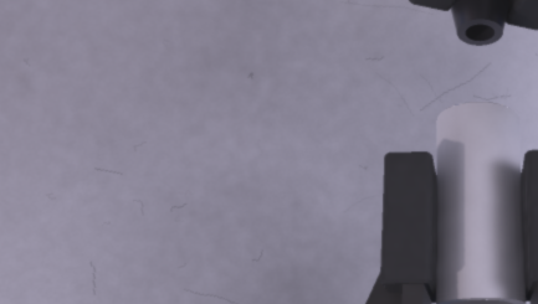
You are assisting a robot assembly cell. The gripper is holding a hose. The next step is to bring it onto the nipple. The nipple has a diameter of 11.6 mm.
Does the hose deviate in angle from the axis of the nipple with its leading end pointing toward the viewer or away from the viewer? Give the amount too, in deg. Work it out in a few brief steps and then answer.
If it were straight, the hose would be seen about 64° from end-on
It's seen about 64° from end-on
Its back end leans 64 - 64 = 0°
=> 0°
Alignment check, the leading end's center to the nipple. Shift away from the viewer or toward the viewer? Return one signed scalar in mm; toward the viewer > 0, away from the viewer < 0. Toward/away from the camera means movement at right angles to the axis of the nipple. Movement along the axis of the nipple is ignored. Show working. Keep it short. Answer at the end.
Leading end at (478, 119), nipple at (479, 32)
Gap along the axis ≈ 13.8 mm
Pushed straight on, it lands at (477, 59)
Its miss has a component of 26.8 px away from the viewer
Scale that way ≈ 2.72 px/mm
Offset = 26.8 / 2.72 = 9.9 mm
=> 9.9
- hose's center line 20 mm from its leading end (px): (479, 214)
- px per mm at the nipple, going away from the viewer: 2.9
